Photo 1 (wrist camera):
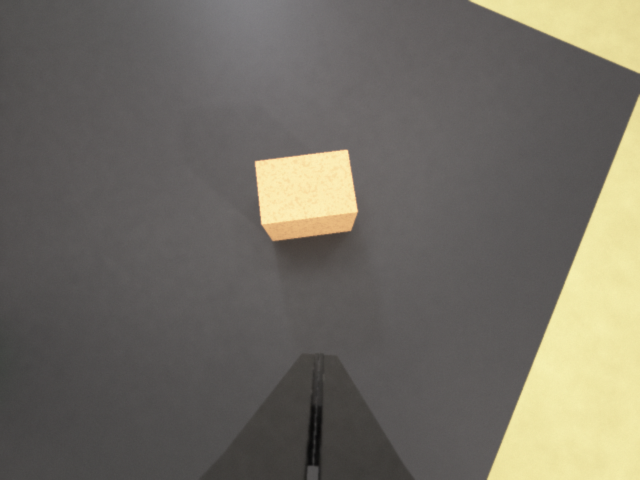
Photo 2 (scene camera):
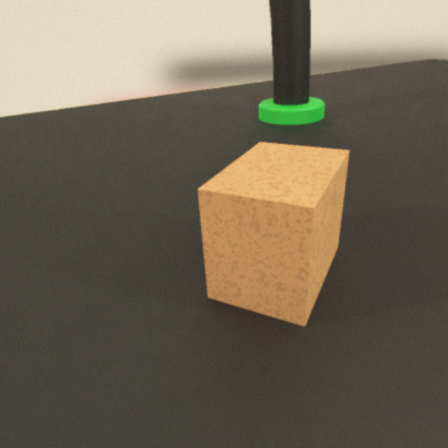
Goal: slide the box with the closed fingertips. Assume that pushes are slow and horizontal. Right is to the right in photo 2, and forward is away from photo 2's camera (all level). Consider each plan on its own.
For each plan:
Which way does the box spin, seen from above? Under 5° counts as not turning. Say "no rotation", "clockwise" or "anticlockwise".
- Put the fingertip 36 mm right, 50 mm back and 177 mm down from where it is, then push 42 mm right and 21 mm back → anticlockwise
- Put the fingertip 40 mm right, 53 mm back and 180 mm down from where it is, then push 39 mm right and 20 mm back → anticlockwise
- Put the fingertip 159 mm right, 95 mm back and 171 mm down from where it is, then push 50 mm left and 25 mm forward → clockwise
